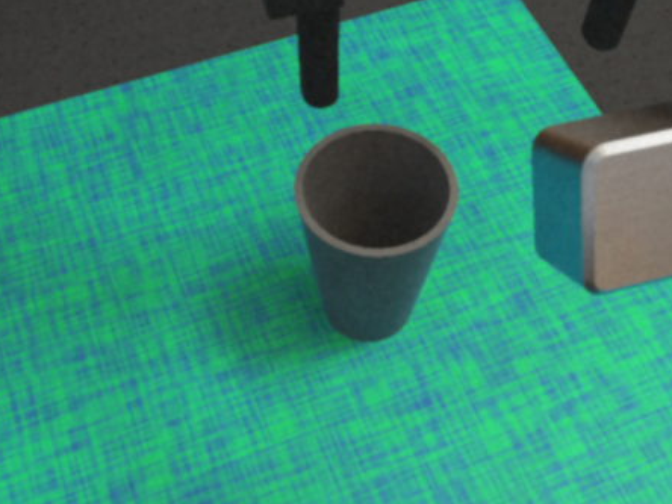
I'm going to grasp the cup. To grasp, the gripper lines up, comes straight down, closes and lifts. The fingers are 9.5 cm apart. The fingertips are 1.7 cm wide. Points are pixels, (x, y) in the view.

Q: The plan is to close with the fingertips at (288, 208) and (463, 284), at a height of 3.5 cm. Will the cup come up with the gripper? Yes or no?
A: Yes
